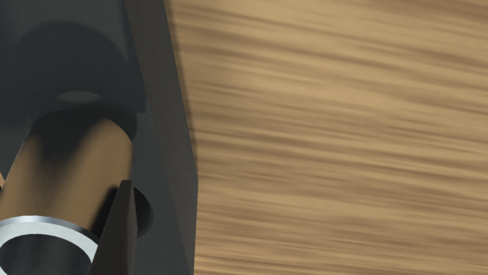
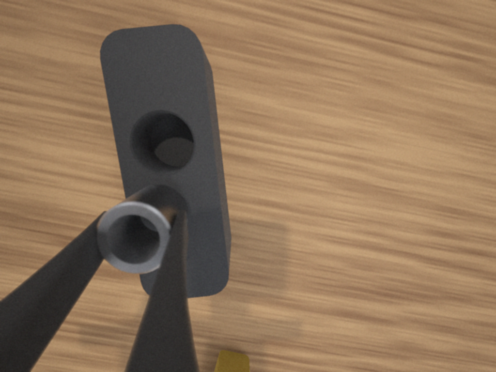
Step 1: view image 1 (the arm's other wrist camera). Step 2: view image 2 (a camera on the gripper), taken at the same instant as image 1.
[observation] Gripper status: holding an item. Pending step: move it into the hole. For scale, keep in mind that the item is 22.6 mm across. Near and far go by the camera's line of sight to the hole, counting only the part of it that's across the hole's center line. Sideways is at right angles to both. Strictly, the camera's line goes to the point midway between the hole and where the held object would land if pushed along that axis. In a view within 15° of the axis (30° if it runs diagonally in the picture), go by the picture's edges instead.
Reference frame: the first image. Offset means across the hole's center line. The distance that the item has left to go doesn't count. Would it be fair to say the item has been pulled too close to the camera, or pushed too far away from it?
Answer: pulled
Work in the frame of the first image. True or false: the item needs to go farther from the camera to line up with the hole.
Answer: True
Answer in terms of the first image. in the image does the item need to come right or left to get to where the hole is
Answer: right
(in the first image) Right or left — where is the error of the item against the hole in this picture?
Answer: Left
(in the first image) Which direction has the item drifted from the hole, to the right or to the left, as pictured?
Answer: It has drifted to the left.
